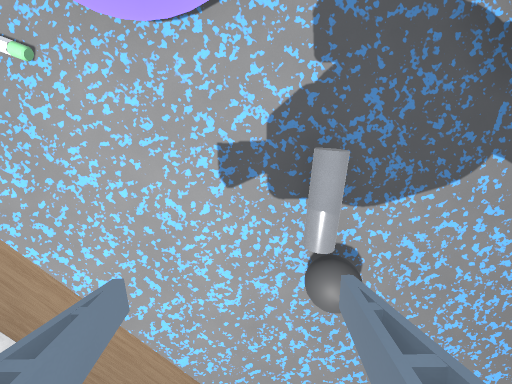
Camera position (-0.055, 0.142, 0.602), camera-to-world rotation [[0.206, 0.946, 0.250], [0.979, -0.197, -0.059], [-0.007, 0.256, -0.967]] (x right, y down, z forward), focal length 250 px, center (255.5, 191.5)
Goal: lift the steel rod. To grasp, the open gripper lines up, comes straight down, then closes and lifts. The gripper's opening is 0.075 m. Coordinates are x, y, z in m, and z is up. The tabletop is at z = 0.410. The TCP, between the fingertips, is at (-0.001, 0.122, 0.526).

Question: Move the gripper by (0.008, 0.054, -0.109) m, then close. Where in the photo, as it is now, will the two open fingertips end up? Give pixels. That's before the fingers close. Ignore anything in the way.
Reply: (268, 198) and (366, 196)

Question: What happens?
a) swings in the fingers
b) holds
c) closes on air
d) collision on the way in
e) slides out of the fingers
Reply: b
